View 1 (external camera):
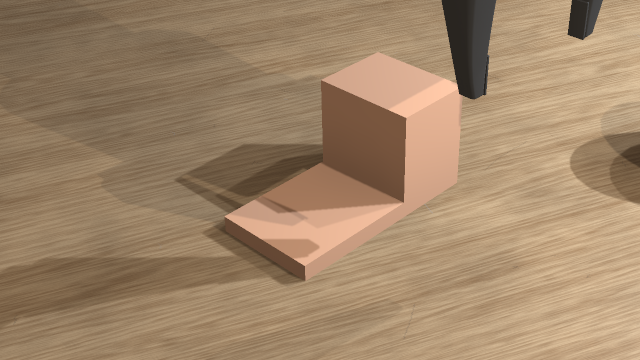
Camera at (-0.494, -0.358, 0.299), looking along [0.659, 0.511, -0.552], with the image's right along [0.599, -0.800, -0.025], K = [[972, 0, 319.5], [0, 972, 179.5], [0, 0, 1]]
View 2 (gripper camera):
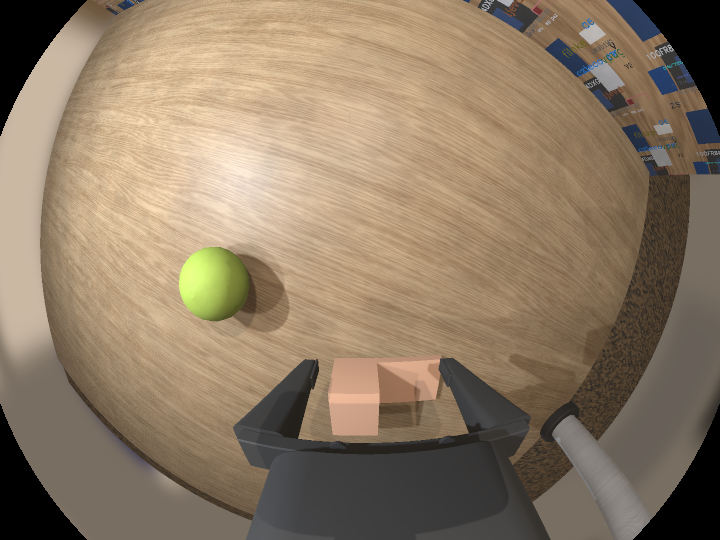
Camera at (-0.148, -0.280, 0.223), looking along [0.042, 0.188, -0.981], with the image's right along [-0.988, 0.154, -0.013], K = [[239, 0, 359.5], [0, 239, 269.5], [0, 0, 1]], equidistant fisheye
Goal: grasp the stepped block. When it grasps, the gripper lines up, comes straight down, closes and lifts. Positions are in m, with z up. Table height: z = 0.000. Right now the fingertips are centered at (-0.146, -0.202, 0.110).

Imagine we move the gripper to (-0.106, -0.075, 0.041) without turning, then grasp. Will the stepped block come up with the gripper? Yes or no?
No
